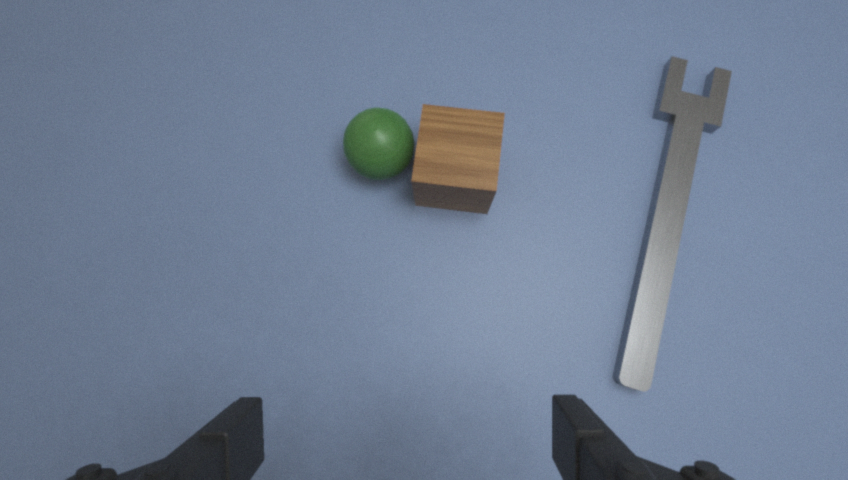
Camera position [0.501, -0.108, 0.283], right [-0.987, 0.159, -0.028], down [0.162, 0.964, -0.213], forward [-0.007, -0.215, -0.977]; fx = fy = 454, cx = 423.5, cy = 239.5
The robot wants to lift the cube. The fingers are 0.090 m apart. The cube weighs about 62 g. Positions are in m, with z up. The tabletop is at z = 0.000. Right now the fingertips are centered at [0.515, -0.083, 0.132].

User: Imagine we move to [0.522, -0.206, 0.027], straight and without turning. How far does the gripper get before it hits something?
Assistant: About 0.135 m

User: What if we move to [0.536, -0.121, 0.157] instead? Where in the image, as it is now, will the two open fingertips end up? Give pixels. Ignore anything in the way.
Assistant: [145, 314] and [469, 310]

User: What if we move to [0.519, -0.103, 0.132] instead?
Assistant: [247, 364] and [525, 361]
